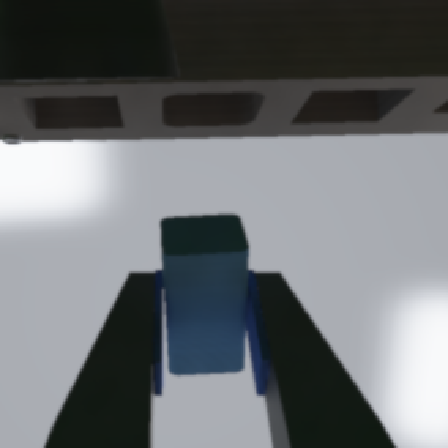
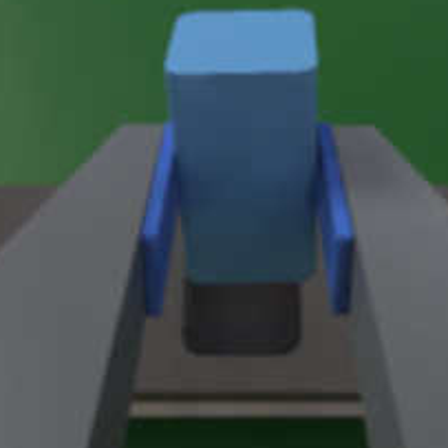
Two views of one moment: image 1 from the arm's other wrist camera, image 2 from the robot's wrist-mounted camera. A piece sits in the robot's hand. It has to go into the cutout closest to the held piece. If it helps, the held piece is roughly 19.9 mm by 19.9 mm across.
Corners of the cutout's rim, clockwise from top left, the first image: (162, 94), (268, 91), (252, 125), (162, 127)
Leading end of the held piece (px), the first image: (202, 233)

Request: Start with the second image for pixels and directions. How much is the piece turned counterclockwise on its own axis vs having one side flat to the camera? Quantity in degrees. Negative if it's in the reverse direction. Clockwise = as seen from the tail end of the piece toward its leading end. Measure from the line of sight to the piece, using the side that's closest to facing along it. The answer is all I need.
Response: -3.3

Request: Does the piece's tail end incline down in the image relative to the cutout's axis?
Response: No

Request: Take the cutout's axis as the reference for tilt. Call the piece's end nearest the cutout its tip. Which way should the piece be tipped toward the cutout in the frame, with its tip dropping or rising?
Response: rising

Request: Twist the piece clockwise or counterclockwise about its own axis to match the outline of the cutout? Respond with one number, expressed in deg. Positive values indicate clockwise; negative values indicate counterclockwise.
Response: 0.0
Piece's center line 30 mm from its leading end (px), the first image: (204, 334)

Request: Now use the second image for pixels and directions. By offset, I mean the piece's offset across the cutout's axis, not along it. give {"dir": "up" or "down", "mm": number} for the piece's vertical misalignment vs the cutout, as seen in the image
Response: {"dir": "up", "mm": 2}

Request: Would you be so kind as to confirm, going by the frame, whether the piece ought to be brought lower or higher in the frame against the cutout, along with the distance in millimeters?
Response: Lower, 2 mm
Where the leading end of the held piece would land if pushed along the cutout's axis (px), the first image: (199, 114)
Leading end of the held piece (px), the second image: (252, 240)
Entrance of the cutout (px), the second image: (242, 294)
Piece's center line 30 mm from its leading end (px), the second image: (244, 74)
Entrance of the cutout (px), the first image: (211, 110)
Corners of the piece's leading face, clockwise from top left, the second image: (196, 204), (312, 202), (317, 282), (184, 284)

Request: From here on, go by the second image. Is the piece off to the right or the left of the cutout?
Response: It's off to the right.

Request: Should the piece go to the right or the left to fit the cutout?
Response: It should go to the left.
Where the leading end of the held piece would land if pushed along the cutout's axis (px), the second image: (255, 282)

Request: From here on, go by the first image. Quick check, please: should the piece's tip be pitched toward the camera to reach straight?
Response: No

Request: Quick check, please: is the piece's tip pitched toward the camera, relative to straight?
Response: Yes
